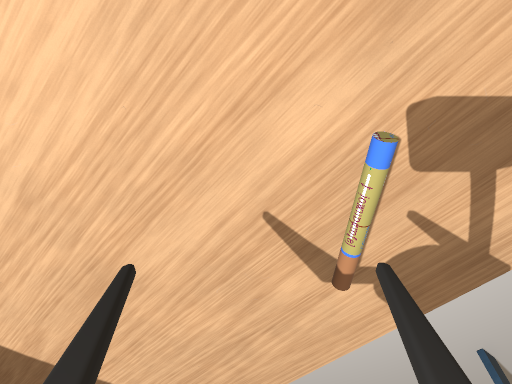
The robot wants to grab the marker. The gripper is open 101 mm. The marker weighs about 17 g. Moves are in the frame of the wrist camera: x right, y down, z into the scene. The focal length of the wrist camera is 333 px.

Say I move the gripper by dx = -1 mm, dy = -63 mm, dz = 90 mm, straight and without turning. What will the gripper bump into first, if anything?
The table
